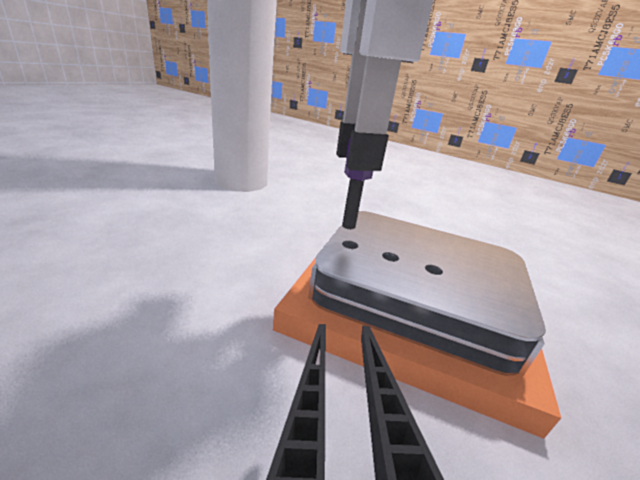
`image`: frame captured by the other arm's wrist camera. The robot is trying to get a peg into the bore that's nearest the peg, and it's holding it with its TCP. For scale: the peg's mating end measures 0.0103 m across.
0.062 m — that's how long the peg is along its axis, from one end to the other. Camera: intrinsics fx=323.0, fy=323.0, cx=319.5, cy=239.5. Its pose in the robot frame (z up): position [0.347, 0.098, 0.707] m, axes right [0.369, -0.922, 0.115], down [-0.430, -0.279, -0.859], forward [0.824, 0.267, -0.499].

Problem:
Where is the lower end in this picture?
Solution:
(348, 226)
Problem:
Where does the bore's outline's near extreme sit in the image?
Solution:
(349, 249)
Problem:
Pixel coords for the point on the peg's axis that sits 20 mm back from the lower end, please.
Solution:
(353, 201)
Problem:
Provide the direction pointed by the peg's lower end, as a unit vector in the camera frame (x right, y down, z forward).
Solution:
[-0.12, 0.87, 0.48]
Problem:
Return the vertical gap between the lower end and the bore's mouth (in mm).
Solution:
13 mm
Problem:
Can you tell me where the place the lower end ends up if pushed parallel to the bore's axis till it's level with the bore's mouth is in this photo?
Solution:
(345, 242)
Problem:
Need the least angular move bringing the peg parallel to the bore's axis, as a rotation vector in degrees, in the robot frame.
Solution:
[0, -1, 0]
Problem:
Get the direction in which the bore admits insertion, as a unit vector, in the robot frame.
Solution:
[0.00, 0.00, -1.00]
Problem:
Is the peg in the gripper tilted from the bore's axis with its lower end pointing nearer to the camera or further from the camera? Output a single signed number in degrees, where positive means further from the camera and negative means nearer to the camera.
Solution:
-1
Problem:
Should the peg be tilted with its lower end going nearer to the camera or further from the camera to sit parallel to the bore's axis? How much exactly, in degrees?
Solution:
Further, 1°
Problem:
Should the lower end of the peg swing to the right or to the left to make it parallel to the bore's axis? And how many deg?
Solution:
0°
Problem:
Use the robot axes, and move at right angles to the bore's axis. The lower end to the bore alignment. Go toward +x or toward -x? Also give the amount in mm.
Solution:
-x, 1 mm
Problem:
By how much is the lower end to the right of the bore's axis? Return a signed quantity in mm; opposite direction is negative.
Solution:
-4
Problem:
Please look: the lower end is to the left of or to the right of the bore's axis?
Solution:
Left
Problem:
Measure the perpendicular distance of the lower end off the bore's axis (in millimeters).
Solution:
4 mm
